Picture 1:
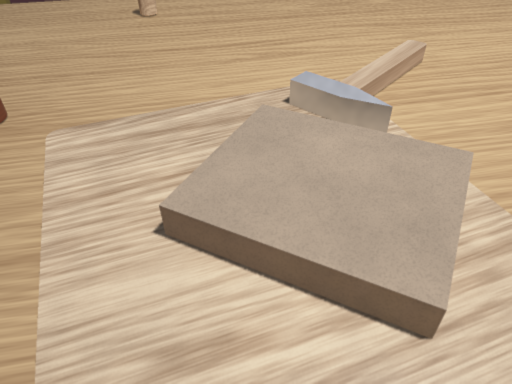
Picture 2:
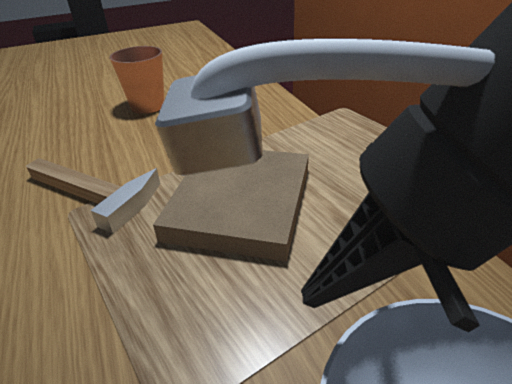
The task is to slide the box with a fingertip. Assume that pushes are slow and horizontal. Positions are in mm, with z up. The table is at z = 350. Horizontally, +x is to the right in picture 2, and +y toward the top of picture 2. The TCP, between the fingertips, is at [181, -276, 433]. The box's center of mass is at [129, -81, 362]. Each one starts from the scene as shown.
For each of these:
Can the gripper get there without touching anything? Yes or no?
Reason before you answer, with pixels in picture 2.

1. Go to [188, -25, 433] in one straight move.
Path of the gripper's tip: [307, 299] to [290, 112]
Height above the table: 83 mm to 83 mm
Nothing is in the way.
Answer: Yes

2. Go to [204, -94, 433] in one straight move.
Path of the gripper's tip: [307, 299] to [311, 143]
Height above the table: 83 mm to 83 mm
Nothing is in the way.
Answer: Yes
